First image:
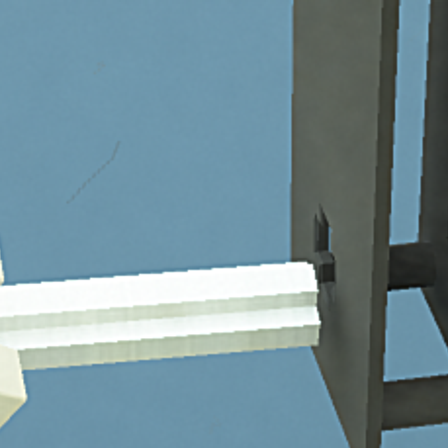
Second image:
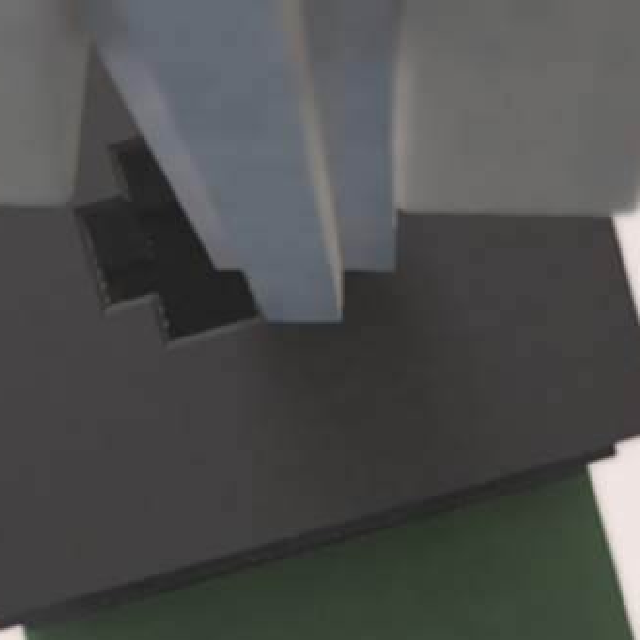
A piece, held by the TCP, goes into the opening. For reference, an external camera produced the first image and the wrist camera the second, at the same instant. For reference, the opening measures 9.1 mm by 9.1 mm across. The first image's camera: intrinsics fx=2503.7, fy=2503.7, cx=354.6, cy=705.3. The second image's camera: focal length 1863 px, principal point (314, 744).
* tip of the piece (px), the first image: (312, 303)
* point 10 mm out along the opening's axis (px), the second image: (172, 183)
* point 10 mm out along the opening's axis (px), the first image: (229, 267)

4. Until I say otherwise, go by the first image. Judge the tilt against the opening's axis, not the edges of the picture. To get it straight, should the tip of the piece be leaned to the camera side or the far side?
Lean it 2° to the far side.
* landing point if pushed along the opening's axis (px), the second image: (305, 242)

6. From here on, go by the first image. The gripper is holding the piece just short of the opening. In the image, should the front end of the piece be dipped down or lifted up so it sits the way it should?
up

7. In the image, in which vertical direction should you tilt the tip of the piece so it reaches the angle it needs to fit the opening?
Up
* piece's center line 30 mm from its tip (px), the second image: (257, 34)

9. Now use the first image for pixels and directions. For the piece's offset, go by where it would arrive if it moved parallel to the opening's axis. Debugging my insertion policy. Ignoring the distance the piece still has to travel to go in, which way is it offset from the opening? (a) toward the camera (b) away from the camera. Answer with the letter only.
a

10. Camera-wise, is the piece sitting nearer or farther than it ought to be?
nearer
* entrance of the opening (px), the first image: (324, 257)
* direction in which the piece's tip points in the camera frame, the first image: [0.98, -0.11, 0.15]

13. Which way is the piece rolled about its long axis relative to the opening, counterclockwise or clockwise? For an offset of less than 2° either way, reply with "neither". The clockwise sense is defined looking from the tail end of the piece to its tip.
clockwise
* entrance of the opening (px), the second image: (187, 233)
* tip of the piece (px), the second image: (305, 231)
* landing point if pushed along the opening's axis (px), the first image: (335, 300)
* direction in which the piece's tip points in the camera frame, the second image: [0.04, -0.08, 1.00]
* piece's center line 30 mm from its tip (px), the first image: (17, 327)
